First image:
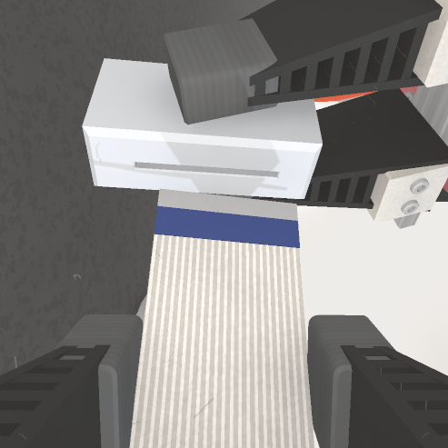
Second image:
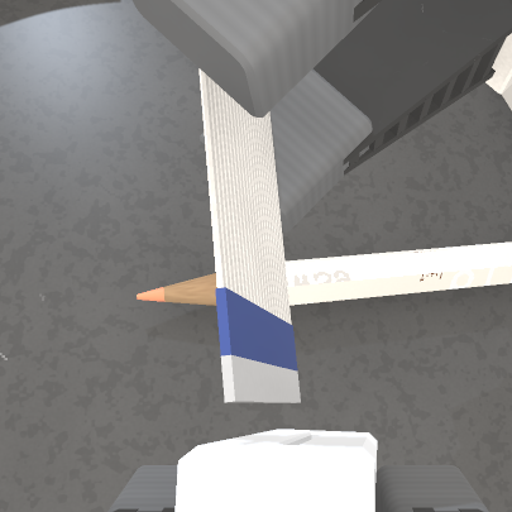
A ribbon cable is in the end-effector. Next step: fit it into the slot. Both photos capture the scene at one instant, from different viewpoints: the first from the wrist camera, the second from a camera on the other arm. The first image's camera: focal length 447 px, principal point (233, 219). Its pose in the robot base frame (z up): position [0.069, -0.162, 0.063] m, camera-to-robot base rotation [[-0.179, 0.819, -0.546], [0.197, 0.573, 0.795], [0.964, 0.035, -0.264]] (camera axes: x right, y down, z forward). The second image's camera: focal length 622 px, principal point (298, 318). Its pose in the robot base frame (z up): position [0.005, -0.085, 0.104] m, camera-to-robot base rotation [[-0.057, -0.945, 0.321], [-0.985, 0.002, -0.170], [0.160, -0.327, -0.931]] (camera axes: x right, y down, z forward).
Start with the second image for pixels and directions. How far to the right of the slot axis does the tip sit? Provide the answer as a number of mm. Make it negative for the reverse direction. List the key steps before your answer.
Tip at (270, 402), slot at (305, 437)
Gap along the axis ≈ 3.8 mm
Pushed straight in, it lands at (268, 438)
Its miss has a component of 36.4 px to the left
Scale that way ≈ 9.14 px/mm
Offset = 36.4 / 9.14 = 4.0 mm
Answer: -4.0

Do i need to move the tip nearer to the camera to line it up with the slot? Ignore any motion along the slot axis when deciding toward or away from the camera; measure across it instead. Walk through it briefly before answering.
The second image: tip at (270, 402), slot at (305, 437)
The first image: tip at (229, 197), slot at (207, 170)
Let g be the gap along the axis, d the offset away from the second image's camera, and s the offset to the right in the second image
s ≈ -4.0 mm
In the second image it looks 3.5 mm out along the axis: 1.0 g + 0.05 d = 3.5
In the first image it looks 4.6 mm across the axis (right is positive): -0.99 d - 0.12 s = 4.6
Solving: g = 3.7 mm, d = -4.2 mm
Answer: no

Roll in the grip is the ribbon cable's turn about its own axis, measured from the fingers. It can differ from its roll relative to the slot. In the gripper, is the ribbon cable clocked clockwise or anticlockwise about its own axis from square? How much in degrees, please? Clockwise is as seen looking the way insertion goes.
9° clockwise

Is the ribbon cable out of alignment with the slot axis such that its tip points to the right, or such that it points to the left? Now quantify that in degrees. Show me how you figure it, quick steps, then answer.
Tip at (270, 402)
30 mm back along its center line: (245, 139)
If it were straight, that would be at (281, 136)
The difference has a component of 36.1 px to the left
At about 8.78 px/mm, that's 36.1 / 8.78 = 4.1 mm
Its rear end leans asin(4.1 / 30) = 8° that way, so its tip points to the right
Answer: 8° right

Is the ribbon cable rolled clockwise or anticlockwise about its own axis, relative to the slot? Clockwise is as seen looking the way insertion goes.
clockwise

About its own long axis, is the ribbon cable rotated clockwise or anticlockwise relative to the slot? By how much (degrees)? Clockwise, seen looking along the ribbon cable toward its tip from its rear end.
5° clockwise

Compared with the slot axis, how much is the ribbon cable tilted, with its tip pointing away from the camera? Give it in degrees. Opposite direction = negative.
-1

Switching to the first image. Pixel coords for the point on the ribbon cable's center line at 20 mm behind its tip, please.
(227, 292)

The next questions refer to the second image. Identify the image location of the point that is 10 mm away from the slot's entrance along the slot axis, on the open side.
(308, 349)

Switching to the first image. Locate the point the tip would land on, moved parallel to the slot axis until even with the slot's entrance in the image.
(229, 184)

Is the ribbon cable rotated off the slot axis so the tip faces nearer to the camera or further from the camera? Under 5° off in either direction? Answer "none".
nearer

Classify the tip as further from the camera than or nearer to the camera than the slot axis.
further

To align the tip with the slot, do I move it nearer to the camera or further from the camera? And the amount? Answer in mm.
3.6 mm nearer
